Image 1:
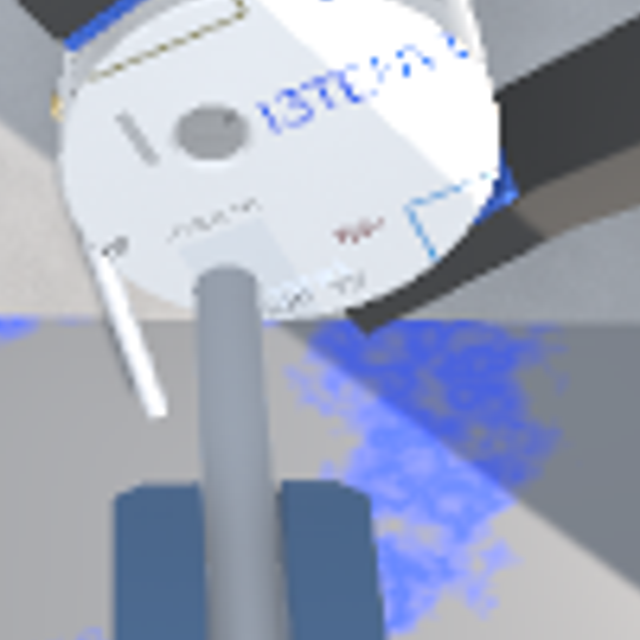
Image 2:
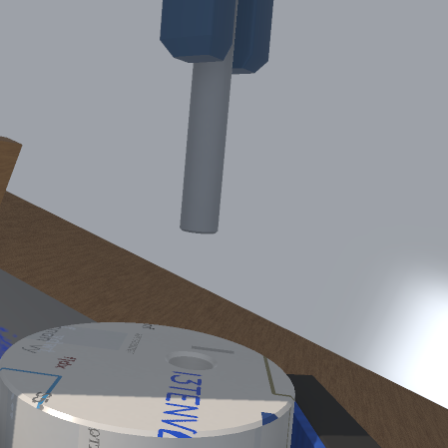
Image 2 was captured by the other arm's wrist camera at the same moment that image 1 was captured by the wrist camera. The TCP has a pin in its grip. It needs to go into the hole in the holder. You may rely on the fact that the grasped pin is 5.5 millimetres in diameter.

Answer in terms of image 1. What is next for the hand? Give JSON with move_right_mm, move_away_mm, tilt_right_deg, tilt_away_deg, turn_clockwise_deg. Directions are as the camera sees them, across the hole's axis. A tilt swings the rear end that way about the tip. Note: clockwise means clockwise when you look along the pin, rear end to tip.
{"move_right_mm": -0.5, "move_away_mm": -0.2, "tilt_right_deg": 0, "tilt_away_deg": 0, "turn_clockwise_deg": 0}
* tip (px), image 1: (225, 286)
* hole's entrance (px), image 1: (212, 137)
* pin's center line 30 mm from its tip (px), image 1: (242, 580)
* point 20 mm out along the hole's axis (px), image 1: (220, 292)
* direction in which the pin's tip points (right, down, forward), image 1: [-0.03, -0.71, 0.70]
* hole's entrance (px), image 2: (191, 360)
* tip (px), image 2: (198, 231)
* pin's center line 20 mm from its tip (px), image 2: (210, 91)
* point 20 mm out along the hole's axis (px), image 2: (201, 225)
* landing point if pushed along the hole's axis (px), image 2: (188, 360)
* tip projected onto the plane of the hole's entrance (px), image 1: (217, 139)
